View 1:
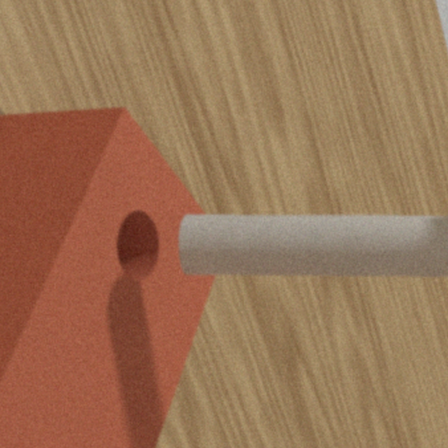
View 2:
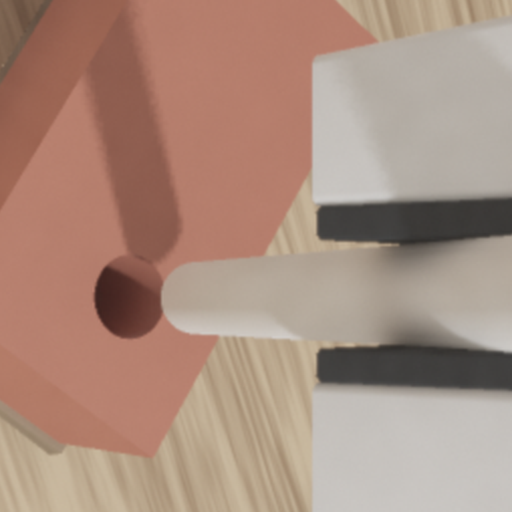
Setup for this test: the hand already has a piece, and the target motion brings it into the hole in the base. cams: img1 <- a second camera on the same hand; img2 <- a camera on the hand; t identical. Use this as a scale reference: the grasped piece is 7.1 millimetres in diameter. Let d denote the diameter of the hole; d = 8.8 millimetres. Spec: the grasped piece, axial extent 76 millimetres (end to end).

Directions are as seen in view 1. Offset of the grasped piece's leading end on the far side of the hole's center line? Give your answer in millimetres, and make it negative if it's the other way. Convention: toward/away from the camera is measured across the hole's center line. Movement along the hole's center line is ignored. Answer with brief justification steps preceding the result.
View 1: leading end at (187, 244), hole at (138, 245)
View 2: leading end at (195, 298), hole at (130, 296)
Let g be the gap along the axis, d the offset away from view 1's camera, and s the offset downward in view 1
s ≈ -0.1 mm
In view 1 it looks 5.6 mm out along the axis: 0.81 g + 0.58 d = 5.6
In view 2 it looks 6.4 mm out along the axis: 0.54 g - 0.84 d - 0.01 s = 6.4
Solving: g = 8.5 mm, d = -2.2 mm
So: -2.2
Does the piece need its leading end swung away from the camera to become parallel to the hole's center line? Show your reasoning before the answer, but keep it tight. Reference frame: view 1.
If it were straight, the piece would be seen about 57° from end-on
It's seen about 74° from end-on
Its rear end leans 74 - 57 = 17° away from the camera, so its leading end points towards the camera
So: Yes
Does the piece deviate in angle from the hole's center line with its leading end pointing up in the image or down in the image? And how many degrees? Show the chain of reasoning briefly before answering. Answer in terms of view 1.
Leading end at (187, 244)
20 mm back along its center line: (355, 245)
If it were straight, that would be at (341, 244)
The difference has a component of 1.3 px down in the image
At about 8.78 px/mm, that's 1.3 / 8.78 = 0.1 mm
Its rear end leans asin(0.1 / 20) = 0° that way
So: 0°
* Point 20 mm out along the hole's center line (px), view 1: (283, 245)
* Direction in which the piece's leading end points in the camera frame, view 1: [-1.00, -0.01, 0.08]
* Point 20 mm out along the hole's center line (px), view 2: (246, 297)
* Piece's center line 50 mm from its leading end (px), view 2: (415, 294)
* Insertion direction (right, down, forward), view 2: [-0.48, 0.00, 0.88]
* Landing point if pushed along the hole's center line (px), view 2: (148, 297)
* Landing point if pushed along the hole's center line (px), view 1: (127, 244)
